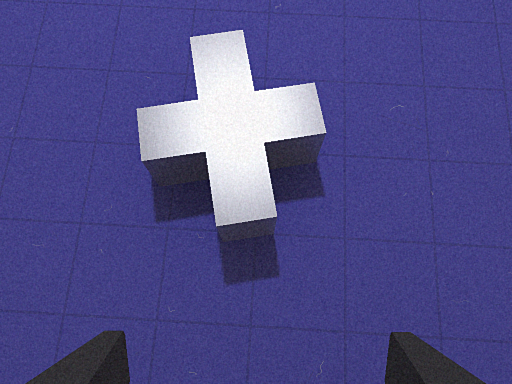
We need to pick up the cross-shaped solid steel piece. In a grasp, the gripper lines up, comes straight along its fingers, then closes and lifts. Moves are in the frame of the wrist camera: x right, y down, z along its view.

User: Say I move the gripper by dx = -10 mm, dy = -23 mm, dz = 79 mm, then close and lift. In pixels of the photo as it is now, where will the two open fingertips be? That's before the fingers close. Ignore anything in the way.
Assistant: (161, 230) and (307, 231)

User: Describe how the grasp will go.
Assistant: It swings in the fingers, since they grip too far from its center of mass.

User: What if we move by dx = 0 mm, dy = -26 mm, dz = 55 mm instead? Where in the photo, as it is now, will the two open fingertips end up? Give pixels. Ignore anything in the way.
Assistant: (172, 228) and (341, 228)
